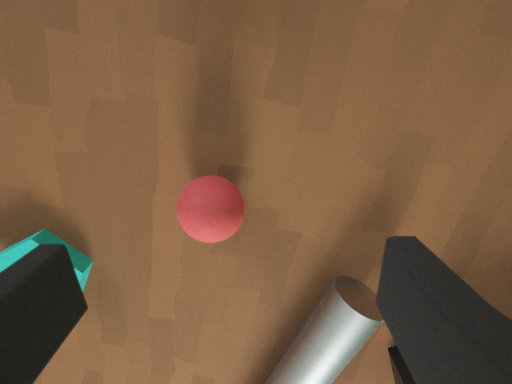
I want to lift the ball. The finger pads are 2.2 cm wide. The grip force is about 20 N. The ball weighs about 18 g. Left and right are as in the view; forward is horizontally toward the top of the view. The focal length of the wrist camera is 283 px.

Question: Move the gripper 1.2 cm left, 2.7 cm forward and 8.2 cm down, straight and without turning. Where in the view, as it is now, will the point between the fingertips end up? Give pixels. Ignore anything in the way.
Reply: [218, 118]

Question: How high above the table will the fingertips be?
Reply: 2.5 cm

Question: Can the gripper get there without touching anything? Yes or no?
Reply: Yes

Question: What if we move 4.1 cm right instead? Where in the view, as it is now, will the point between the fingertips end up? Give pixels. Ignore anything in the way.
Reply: [387, 277]

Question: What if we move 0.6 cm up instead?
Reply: [224, 291]

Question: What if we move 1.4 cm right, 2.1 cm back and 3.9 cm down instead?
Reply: [273, 253]

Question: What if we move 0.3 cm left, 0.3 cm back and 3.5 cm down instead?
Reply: [229, 219]

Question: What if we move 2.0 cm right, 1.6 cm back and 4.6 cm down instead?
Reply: [287, 233]
